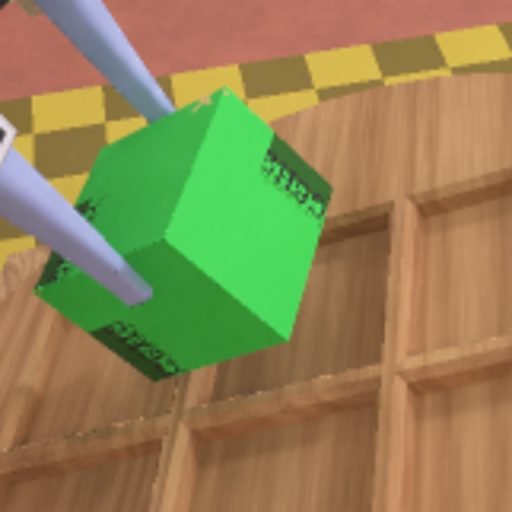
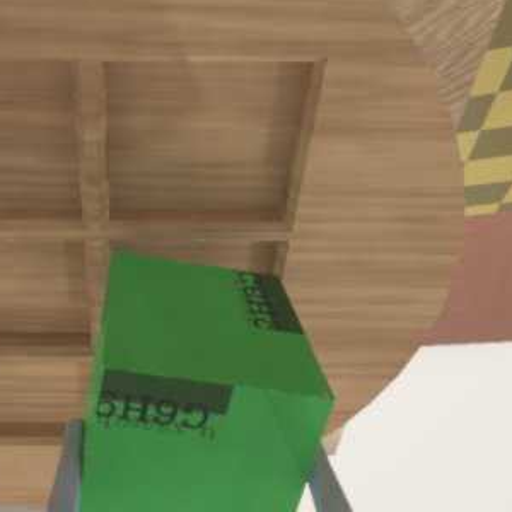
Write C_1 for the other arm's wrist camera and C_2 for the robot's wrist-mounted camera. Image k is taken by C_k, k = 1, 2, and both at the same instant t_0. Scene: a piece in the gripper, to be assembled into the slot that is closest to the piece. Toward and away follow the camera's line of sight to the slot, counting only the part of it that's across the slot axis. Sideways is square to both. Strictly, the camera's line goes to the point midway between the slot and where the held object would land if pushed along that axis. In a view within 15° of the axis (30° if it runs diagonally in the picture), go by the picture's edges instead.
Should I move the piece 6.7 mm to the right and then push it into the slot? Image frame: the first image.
Not yet. Swing the piece's tail end 11° to the right and 8° nearer to the camera, pivoting on its leading end. Roll it 9° anticlockwise, as seen from its tail end. Then make that move, and slide it straight in.

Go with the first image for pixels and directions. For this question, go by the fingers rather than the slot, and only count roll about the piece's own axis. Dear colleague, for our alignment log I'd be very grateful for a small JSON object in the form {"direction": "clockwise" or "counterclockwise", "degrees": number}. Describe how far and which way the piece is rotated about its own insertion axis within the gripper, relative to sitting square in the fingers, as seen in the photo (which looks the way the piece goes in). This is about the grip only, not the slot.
{"direction": "clockwise", "degrees": 9}

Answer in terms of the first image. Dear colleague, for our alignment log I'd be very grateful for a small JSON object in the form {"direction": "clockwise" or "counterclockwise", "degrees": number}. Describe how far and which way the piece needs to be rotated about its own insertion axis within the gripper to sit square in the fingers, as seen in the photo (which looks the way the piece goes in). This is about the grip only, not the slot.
{"direction": "counterclockwise", "degrees": 9}

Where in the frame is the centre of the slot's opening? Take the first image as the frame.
[292, 300]

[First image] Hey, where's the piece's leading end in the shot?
[244, 284]

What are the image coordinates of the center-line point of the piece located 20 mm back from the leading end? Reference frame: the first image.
[185, 234]

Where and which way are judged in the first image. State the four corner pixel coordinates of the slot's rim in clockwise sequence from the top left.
[223, 252], [386, 207], [374, 358], [191, 401]

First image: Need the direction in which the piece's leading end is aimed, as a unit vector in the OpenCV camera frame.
[0.63, 0.62, 0.47]

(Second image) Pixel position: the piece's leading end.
[179, 333]

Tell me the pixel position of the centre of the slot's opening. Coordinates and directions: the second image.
[190, 303]

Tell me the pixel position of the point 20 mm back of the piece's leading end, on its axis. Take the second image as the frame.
[187, 396]

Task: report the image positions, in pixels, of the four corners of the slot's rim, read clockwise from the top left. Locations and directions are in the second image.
[108, 245], [281, 245], [260, 353], [113, 352]

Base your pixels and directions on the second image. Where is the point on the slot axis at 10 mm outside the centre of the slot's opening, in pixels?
[193, 333]

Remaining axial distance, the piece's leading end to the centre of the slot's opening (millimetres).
13.6 mm

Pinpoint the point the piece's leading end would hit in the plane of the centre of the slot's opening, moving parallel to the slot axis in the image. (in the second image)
[176, 291]

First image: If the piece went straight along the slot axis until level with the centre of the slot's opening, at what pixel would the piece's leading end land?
[271, 319]
